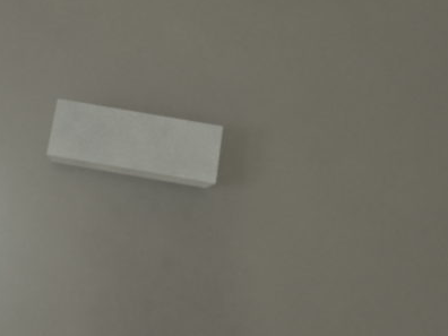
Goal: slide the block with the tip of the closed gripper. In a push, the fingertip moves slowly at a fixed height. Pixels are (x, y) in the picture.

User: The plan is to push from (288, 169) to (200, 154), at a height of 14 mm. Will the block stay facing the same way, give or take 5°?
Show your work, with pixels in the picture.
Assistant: In the picture, it goes mostly left.
The center of mass is at (133, 144).
The push's line passes through the center of mass.
Pushing left, through the center of mass, slides it with almost no turn.
Answer: Yes
